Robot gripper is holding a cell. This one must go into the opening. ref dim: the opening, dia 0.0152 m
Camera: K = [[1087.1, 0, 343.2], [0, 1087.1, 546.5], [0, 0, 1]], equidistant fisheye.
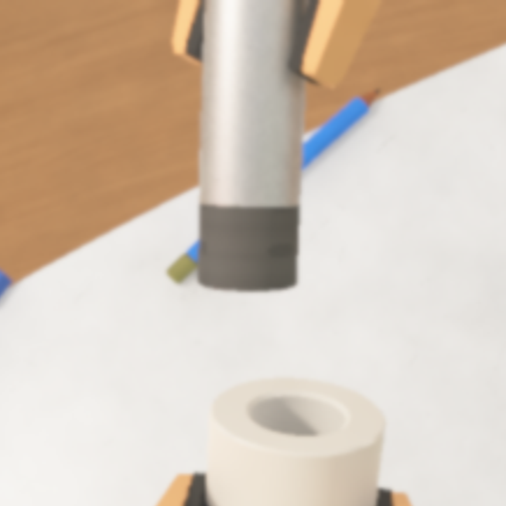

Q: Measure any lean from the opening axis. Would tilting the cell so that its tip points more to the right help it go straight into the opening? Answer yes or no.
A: no
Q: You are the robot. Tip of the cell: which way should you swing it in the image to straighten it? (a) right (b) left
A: b
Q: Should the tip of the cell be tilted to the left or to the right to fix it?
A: The tip should be tilted to the left.
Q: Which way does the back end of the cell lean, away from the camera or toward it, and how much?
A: Away from the camera, 10.8 degrees.
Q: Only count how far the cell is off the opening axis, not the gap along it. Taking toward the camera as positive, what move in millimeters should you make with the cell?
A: -7.3 mm
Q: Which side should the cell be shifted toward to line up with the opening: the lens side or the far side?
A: the far side
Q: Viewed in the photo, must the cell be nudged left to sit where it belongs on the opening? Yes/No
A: No
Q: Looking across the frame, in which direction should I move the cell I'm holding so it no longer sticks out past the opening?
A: To the right.
